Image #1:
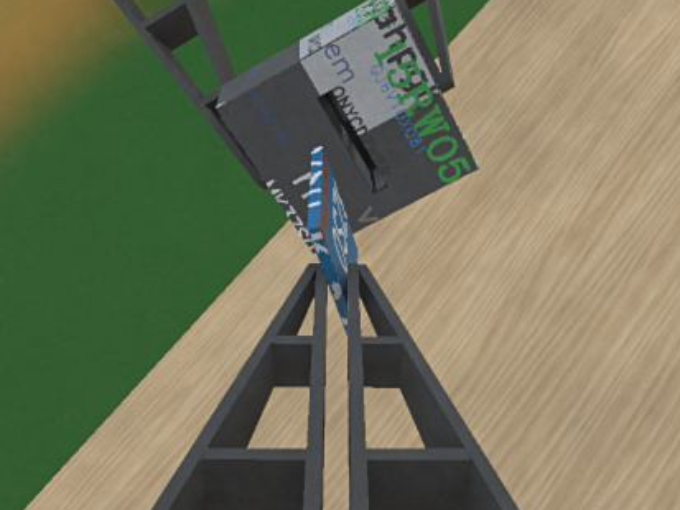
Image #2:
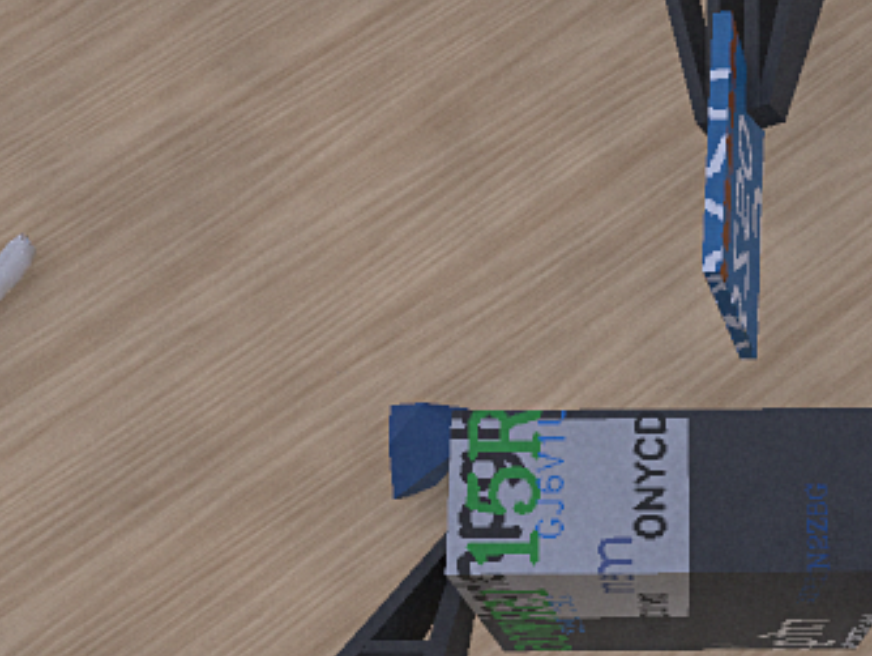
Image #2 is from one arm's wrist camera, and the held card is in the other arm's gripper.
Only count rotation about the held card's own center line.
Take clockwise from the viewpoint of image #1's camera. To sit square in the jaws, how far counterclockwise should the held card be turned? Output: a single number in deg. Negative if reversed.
-17
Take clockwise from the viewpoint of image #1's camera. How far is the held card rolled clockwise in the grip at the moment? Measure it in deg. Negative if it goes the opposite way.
-17
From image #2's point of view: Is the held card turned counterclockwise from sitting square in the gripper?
no
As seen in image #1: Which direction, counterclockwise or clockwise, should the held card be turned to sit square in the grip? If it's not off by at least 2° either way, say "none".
clockwise
